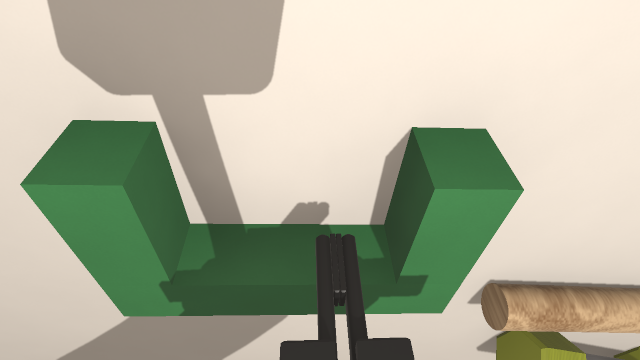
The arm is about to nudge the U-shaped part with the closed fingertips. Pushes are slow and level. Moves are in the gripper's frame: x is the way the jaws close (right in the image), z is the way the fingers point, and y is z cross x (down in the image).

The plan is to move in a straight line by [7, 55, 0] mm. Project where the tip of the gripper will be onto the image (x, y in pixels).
[343, 305]

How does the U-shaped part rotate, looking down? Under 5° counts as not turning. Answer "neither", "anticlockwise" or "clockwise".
clockwise

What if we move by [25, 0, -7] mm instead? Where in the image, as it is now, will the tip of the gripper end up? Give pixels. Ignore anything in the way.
[403, 255]

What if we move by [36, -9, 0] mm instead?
[432, 226]

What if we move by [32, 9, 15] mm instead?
[405, 223]

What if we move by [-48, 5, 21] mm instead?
[222, 209]
